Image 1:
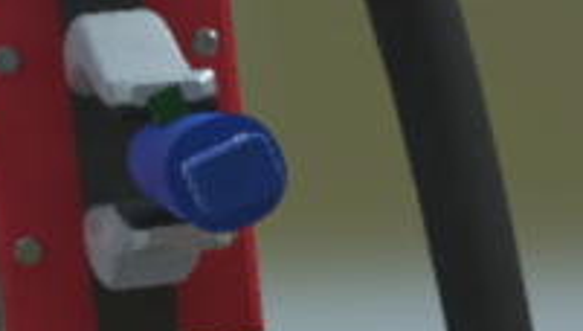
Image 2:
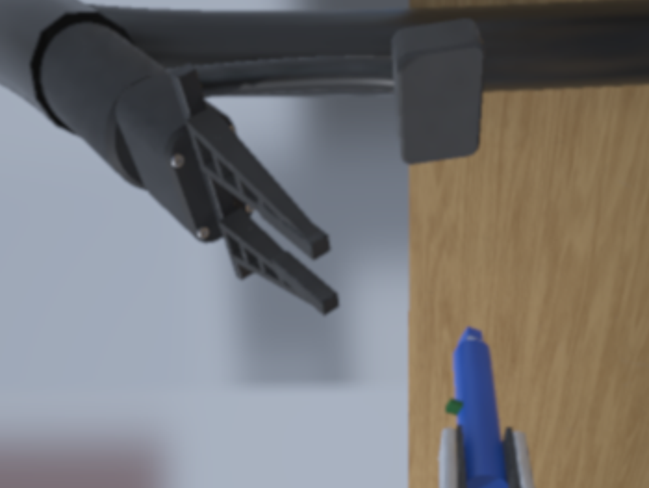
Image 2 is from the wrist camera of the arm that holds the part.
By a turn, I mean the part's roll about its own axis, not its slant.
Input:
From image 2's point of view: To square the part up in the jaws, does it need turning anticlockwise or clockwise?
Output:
Anticlockwise

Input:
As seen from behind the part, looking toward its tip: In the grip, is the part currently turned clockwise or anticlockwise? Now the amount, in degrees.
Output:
19° clockwise

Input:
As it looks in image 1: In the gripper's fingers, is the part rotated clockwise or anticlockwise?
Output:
Anticlockwise
